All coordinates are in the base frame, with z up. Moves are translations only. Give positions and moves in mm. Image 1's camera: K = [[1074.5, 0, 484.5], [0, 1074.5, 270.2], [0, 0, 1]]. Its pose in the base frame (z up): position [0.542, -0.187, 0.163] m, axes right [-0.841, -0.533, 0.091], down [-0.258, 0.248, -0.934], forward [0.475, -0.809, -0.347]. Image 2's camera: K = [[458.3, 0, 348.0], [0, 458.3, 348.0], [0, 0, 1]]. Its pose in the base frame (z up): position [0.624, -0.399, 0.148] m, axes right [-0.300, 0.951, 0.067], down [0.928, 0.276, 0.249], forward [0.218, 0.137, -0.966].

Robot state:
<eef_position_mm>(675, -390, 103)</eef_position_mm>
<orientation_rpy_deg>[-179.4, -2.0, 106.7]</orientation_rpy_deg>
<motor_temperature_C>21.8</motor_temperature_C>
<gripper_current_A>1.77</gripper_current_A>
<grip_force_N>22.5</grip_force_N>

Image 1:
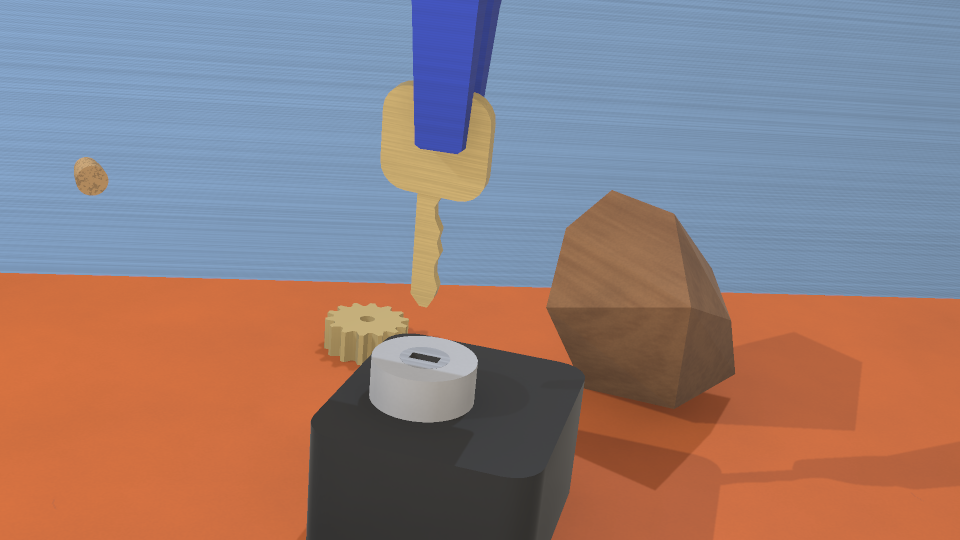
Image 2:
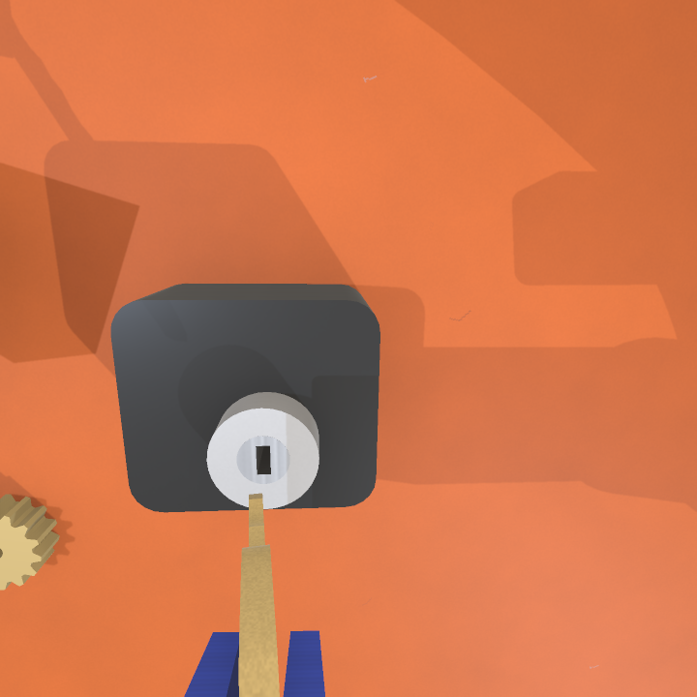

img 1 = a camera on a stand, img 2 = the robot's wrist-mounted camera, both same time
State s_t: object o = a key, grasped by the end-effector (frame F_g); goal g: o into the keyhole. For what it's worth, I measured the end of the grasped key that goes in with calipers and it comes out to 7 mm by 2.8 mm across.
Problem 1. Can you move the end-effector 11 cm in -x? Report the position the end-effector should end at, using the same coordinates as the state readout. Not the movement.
(565, -390, 103)
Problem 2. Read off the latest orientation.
[-179.4, -2.0, 106.7]
